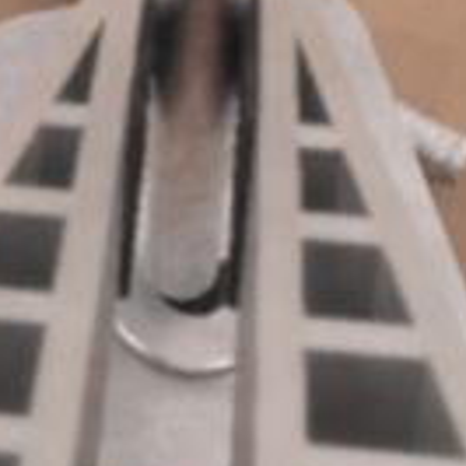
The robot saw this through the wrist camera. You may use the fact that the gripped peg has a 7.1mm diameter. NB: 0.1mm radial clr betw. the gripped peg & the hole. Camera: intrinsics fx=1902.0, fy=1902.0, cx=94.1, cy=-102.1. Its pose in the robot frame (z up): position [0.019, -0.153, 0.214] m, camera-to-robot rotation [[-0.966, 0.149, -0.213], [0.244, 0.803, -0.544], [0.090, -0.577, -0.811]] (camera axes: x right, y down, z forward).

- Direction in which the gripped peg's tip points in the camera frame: [0.00, 0.59, 0.81]
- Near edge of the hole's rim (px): (183,311)
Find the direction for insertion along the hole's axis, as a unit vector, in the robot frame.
[0.00, 0.00, -1.00]
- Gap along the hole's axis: 2.3 mm
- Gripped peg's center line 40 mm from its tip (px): (198,47)
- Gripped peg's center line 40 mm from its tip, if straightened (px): (245,51)
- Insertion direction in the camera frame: [-0.09, 0.58, 0.81]
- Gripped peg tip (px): (180,265)
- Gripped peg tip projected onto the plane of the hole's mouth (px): (177,275)
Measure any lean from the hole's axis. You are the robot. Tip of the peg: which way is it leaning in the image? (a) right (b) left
a
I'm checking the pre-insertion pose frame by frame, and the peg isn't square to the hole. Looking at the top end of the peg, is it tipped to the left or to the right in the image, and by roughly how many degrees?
To the left, about 5°
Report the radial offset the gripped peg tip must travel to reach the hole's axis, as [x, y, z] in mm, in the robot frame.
[-1.5, 0.6, 0.0]
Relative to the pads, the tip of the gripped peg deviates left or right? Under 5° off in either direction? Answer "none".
none
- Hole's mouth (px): (193,278)
